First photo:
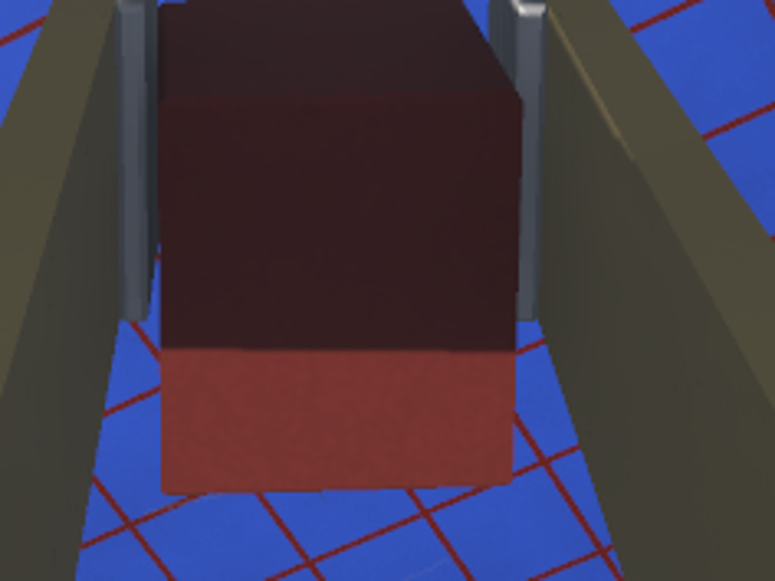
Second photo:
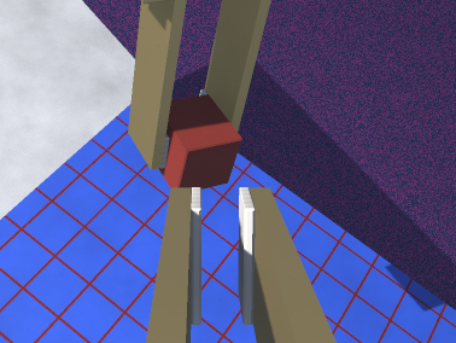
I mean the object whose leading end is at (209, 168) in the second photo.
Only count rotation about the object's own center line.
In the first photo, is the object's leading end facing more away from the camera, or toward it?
Away
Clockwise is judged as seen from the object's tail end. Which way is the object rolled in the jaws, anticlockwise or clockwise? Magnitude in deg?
Anticlockwise, 3.1°
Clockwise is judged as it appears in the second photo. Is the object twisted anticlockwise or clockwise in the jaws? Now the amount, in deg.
Clockwise, 3.1°
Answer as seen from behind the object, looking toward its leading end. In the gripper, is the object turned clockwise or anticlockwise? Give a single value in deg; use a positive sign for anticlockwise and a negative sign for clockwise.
3.1
